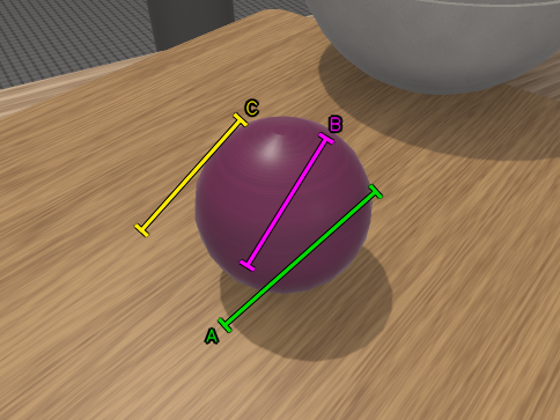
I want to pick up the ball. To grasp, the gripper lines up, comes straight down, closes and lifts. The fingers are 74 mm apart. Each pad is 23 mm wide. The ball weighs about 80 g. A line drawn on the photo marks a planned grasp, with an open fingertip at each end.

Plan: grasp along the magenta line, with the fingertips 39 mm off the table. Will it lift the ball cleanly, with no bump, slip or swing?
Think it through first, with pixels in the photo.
Open fingertips: [247, 265] and [326, 138]
Way in: clear.
The fingers overlap it by 24 mm from their tips.
Width at the pads: 60 mm
Once gripped, the pads press on it about 10° from head-on.
Weight: about 80 g
Center of mass: [284, 206], 3 mm horizontally from the middle of where it's gripped
The pads can hold that.
Answer: Yes
